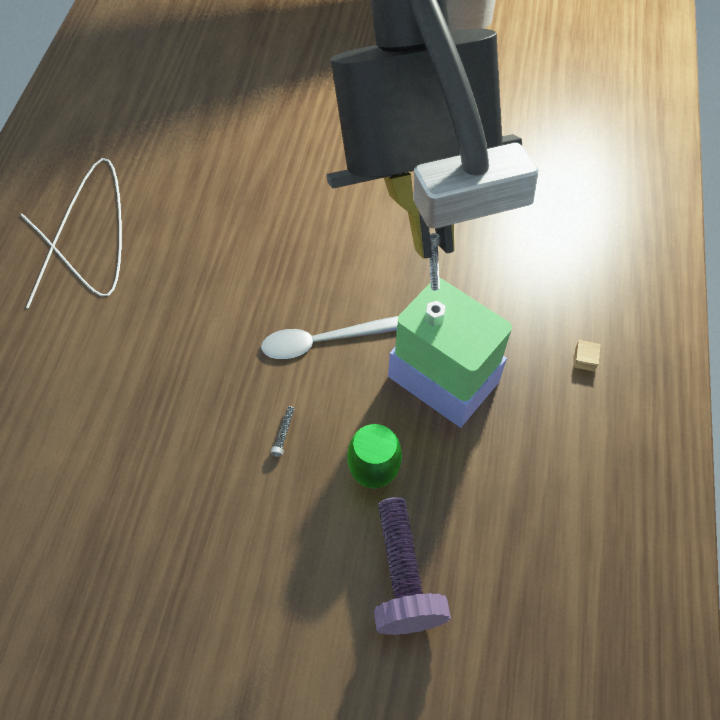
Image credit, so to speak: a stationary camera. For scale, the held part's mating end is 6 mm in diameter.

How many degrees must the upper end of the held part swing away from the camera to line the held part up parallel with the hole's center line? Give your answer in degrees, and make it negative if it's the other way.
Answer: -19.1
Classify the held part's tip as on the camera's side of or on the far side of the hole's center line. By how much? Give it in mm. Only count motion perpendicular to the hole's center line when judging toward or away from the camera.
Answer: Camera's side, 2.5 mm
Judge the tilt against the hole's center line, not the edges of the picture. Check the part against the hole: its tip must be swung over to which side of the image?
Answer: Left
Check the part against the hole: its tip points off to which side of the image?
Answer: Right
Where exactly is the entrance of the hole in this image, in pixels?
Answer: (435, 308)
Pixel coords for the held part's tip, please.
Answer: (435, 288)
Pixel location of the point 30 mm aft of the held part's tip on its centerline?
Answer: (433, 249)
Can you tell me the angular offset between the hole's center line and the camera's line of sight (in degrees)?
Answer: 34.6°
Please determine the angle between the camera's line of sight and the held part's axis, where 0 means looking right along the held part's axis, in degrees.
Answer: 55.6°
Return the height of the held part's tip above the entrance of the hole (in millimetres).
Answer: 27.0 mm
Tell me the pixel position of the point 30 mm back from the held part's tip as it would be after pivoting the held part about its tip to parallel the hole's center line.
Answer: (439, 260)
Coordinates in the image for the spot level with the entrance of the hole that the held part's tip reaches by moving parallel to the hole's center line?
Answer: (431, 311)
